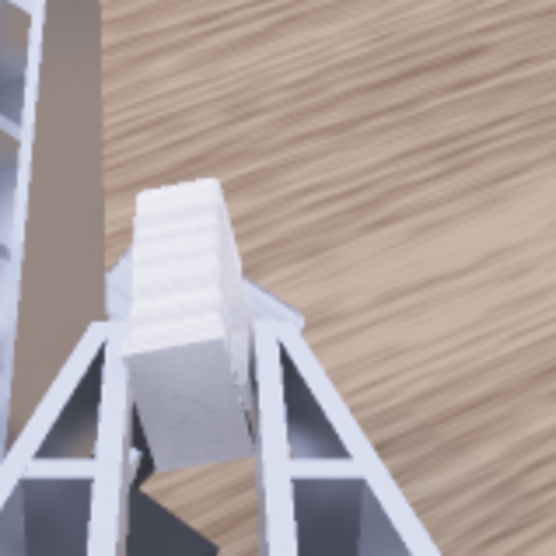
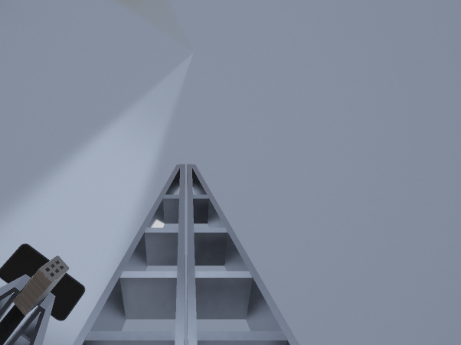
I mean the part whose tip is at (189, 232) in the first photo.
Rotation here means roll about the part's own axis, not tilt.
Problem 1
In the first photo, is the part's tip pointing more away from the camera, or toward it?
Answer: away

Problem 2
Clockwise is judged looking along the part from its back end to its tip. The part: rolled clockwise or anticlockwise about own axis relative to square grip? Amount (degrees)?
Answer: anticlockwise, 13.0°

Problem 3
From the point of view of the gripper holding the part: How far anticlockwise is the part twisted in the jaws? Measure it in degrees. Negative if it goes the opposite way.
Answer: 13.0

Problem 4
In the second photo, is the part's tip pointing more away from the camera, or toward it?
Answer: toward
